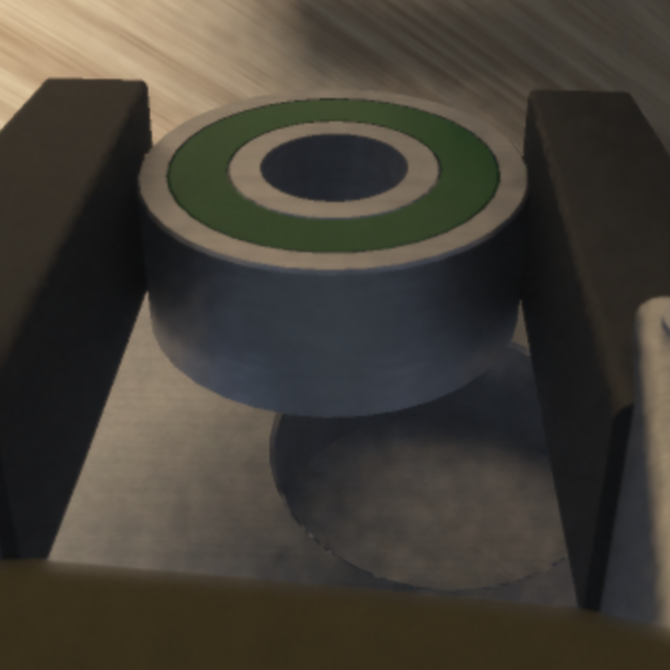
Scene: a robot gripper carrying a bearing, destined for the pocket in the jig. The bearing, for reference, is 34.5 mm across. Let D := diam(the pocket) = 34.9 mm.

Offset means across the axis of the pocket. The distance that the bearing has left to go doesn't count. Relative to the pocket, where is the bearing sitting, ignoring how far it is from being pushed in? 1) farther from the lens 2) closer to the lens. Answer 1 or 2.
1
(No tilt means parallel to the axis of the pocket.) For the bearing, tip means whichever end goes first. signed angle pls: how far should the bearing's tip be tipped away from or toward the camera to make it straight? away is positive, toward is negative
+6°
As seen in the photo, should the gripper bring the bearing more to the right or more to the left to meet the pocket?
It should bring it more to the right.
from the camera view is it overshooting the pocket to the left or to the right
to the left
